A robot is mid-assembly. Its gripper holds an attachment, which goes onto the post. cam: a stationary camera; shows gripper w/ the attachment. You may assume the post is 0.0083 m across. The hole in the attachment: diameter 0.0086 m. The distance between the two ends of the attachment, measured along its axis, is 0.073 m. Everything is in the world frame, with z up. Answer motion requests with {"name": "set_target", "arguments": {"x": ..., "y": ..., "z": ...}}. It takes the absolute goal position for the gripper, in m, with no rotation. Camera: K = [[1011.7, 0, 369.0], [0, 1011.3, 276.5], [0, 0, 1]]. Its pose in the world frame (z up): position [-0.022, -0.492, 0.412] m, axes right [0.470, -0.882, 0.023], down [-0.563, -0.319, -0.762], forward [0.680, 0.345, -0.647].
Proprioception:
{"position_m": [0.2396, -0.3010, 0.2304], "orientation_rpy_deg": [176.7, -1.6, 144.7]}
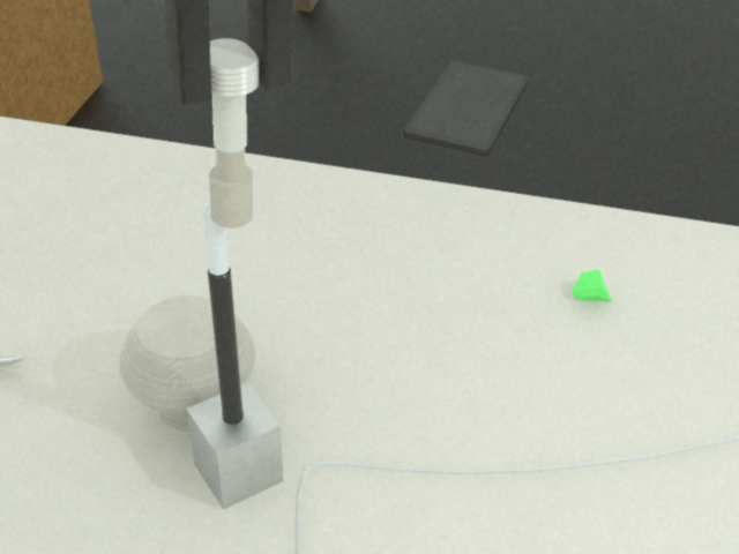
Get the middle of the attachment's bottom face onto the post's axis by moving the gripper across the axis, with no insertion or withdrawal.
{"name": "set_target", "arguments": {"x": 0.2407, "y": -0.2911, "z": 0.2304}}
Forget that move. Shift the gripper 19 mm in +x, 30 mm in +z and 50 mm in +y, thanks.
{"name": "set_target", "arguments": {"x": 0.2586, "y": -0.2510, "z": 0.2604}}
